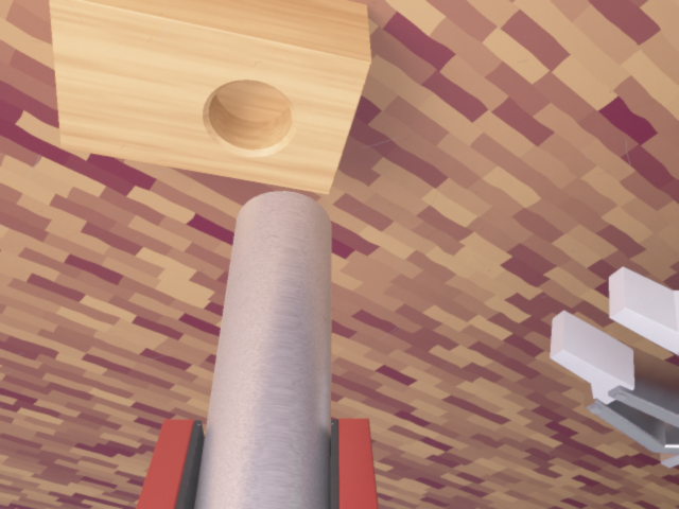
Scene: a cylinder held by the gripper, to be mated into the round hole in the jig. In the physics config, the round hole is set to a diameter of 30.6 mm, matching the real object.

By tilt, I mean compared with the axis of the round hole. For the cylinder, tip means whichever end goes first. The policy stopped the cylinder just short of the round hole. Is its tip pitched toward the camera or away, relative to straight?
Its tip is pitched away from the camera.
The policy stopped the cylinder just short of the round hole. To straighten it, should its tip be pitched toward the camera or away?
Its tip should be pitched toward the camera.
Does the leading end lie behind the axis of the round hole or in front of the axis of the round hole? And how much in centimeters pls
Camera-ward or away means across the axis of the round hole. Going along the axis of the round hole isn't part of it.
1.1 cm in front
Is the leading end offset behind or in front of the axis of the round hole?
in front
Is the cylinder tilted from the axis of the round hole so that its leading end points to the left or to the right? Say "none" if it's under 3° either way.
none
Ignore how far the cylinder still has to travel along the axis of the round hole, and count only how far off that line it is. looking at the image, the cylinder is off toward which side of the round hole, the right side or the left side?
the right side
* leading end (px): x=284, y=227
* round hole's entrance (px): x=250, y=120
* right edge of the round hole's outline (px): x=291, y=125
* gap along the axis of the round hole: 6.4 cm
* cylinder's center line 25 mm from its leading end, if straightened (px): x=280, y=294
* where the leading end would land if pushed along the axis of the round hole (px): x=291, y=99
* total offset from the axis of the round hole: 1.8 cm
